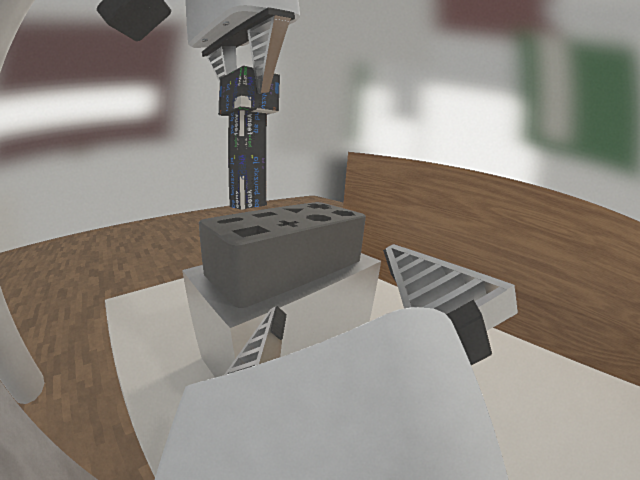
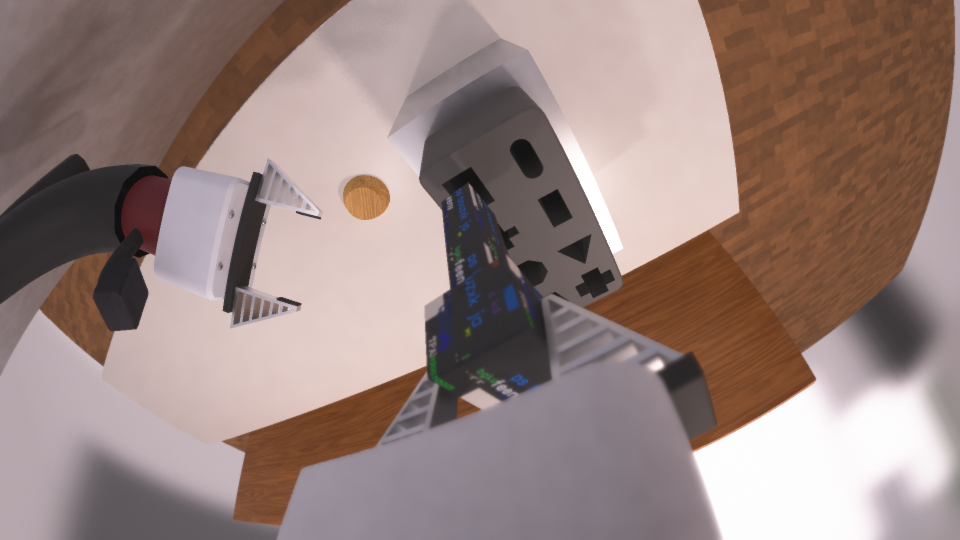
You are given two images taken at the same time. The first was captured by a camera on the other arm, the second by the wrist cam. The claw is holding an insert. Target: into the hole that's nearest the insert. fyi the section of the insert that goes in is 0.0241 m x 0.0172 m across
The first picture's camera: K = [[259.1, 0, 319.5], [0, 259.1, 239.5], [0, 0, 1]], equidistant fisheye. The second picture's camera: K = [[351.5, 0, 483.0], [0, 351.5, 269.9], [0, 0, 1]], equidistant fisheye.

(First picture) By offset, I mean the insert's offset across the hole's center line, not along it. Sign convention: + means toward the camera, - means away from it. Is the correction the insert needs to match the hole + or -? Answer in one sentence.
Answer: The correction is -.
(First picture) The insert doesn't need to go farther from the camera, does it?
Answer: Yes, it does.
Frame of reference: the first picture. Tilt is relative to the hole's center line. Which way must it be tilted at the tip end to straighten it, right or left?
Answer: left
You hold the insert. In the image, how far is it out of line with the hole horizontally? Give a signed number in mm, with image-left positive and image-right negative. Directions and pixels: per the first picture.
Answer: +2.2 mm
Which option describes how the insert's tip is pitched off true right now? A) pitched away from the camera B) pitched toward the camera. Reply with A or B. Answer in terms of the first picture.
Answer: B
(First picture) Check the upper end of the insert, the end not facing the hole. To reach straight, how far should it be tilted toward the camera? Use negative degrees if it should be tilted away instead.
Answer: 3°
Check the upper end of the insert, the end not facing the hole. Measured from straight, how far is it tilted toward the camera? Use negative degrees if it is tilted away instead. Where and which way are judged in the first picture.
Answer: -3°
